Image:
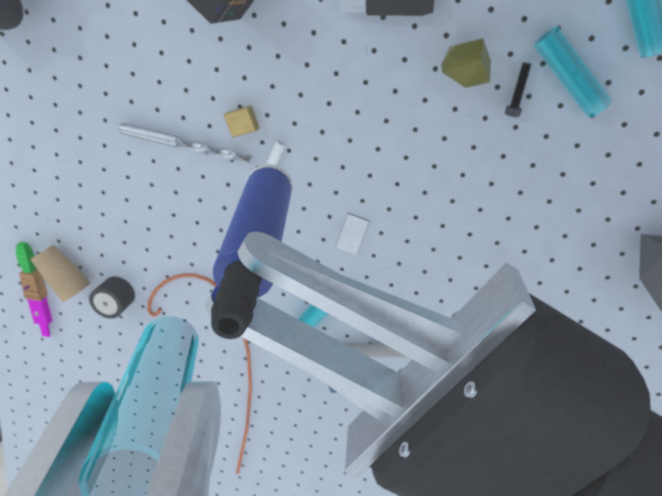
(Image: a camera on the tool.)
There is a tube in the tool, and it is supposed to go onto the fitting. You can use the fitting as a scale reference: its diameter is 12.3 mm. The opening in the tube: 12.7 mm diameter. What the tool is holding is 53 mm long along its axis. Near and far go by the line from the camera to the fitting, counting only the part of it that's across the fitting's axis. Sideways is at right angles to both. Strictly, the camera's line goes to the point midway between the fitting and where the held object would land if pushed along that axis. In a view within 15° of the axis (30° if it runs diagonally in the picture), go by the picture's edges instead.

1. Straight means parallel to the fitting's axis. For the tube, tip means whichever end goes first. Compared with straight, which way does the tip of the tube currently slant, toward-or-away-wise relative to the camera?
Away from the camera
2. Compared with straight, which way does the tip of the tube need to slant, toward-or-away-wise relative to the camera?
Toward the camera
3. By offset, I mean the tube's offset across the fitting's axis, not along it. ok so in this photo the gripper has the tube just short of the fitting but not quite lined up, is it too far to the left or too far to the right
too far to the left
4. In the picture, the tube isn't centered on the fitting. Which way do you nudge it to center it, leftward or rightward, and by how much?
Rightward, 13 mm
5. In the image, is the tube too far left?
Yes
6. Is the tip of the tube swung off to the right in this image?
No.
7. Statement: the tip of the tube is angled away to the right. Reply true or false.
false
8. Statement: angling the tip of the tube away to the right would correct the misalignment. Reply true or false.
true
